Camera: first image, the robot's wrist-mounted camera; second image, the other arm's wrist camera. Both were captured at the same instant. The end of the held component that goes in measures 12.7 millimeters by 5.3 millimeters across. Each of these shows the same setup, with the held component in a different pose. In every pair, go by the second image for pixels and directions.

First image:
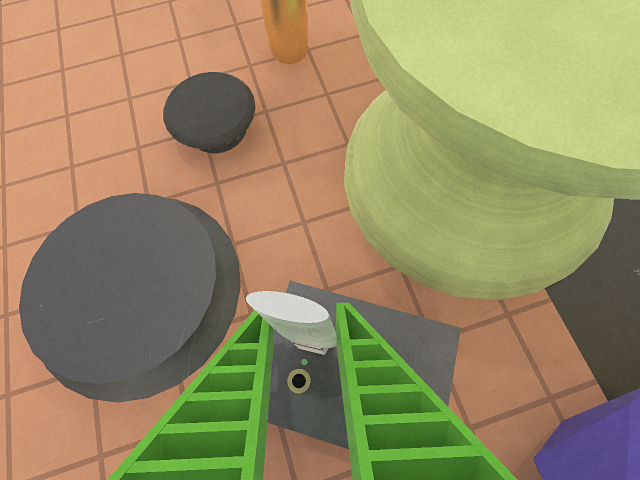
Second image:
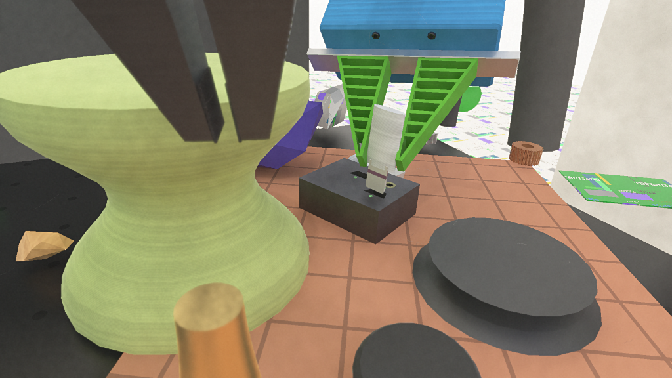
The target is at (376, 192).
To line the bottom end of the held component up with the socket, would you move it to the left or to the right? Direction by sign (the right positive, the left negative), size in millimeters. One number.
0
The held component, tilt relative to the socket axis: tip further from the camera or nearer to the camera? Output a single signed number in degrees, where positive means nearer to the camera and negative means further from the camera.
-3
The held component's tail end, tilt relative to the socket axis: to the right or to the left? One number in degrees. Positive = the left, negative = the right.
-3
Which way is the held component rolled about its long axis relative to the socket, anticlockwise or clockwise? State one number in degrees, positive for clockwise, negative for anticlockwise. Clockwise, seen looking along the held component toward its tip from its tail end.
-2
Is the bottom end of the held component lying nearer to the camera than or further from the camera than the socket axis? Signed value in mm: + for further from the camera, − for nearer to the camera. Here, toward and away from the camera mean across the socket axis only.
2
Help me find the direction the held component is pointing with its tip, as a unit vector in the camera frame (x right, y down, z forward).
[-0.09, 0.86, 0.50]

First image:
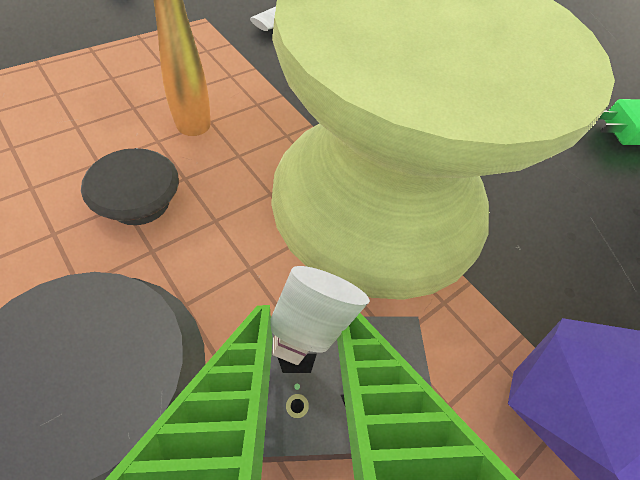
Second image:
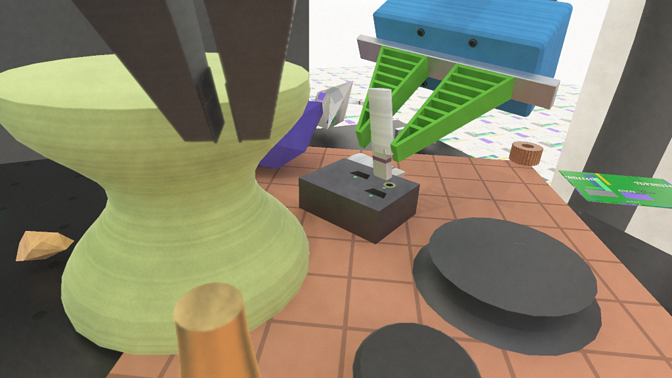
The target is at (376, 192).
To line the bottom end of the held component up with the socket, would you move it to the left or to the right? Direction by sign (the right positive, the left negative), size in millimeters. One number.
-3
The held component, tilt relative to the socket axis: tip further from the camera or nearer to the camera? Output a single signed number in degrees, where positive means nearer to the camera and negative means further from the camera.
4
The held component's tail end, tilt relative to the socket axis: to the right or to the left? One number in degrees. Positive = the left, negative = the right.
8
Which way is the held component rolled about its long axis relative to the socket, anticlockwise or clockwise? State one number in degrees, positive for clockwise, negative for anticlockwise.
20
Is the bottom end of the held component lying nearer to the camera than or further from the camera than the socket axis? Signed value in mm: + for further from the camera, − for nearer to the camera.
-2
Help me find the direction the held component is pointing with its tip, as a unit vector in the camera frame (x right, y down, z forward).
[0.09, 0.93, 0.36]

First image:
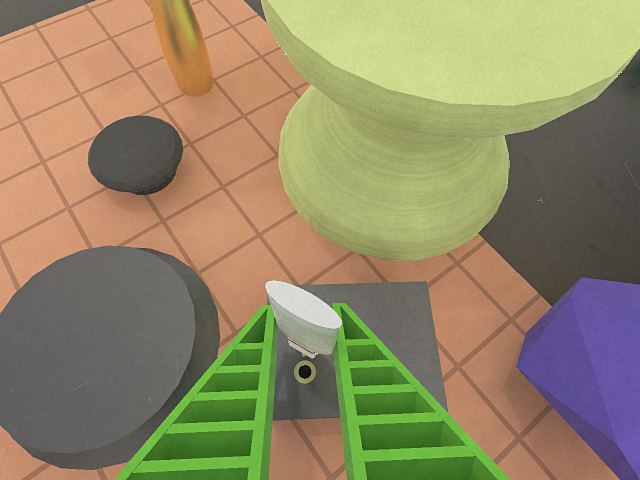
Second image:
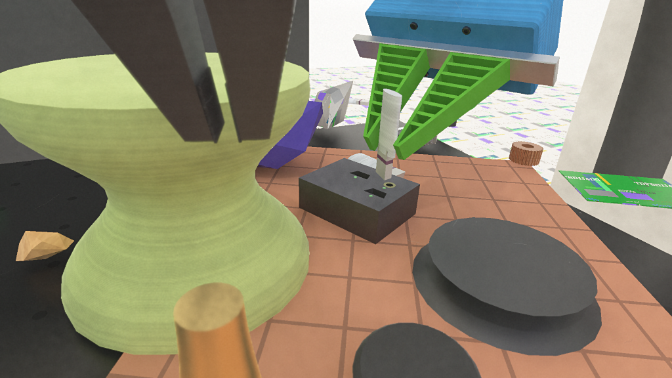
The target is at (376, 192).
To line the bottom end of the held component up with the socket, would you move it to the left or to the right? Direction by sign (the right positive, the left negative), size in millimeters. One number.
-3
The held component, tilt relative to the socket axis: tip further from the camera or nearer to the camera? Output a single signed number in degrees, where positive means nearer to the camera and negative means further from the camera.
0
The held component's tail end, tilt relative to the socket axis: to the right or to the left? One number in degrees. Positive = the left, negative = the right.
0
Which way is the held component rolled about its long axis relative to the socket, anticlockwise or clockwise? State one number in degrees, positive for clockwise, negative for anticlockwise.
32
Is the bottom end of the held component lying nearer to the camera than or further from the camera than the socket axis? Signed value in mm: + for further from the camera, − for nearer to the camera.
6
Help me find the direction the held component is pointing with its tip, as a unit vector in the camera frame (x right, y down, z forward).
[-0.04, 0.89, 0.45]
